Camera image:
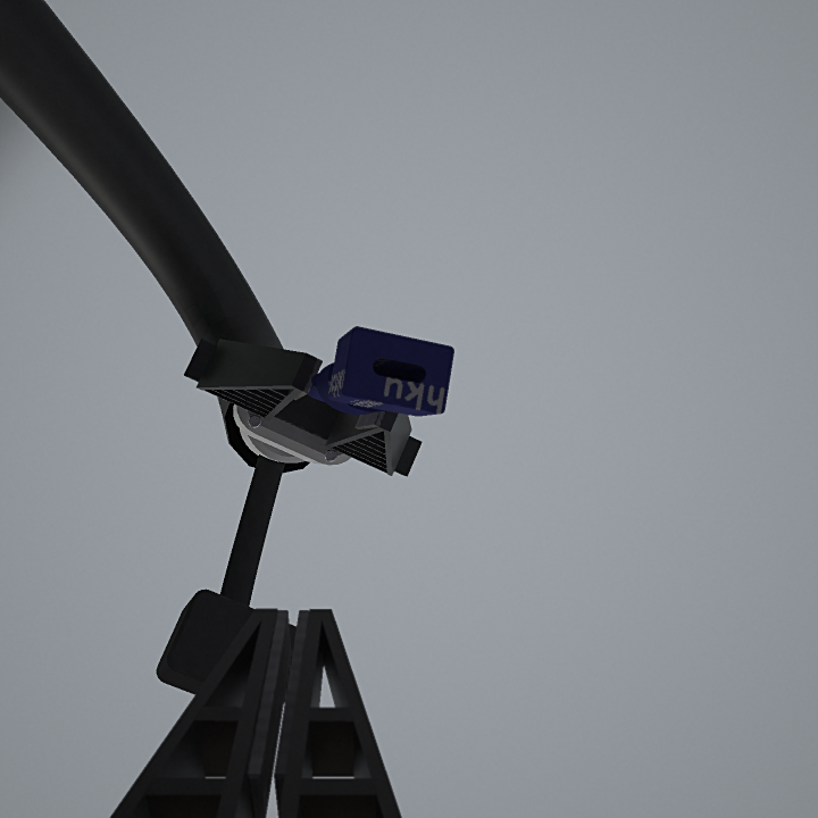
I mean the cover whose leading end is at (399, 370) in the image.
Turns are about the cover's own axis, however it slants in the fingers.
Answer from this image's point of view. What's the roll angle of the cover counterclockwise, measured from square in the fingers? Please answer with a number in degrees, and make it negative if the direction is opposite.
15
